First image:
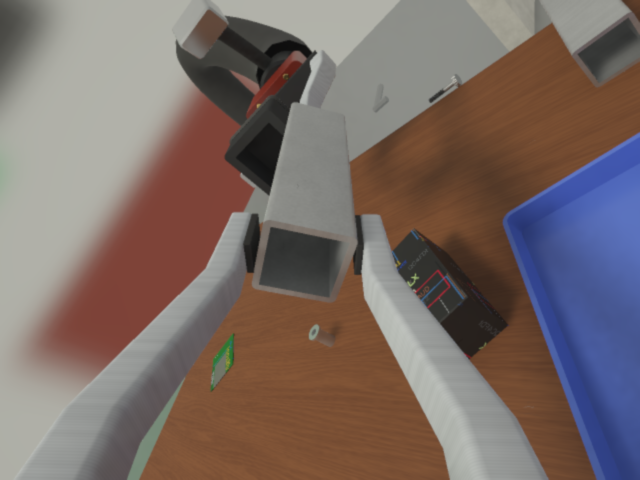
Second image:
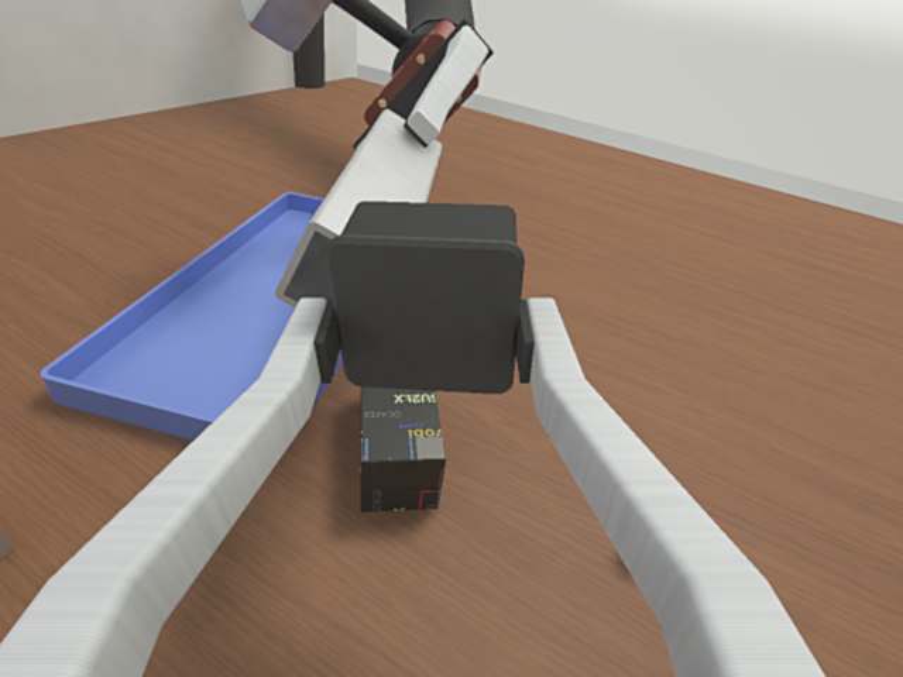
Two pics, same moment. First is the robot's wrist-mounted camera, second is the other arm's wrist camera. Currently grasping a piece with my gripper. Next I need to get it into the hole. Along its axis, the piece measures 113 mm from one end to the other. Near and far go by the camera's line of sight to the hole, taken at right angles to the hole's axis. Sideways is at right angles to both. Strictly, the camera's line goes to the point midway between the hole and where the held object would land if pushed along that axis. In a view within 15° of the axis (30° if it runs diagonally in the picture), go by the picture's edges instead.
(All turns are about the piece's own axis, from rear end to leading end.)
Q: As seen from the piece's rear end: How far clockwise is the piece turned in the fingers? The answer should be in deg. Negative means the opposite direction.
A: +13
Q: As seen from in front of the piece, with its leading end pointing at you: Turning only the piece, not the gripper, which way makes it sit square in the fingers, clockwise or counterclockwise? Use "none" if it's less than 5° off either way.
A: Clockwise
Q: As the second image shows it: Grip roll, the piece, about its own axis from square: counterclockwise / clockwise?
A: Counterclockwise
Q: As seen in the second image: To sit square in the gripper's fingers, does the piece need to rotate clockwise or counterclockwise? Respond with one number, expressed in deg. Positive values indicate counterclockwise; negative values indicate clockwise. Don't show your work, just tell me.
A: -13
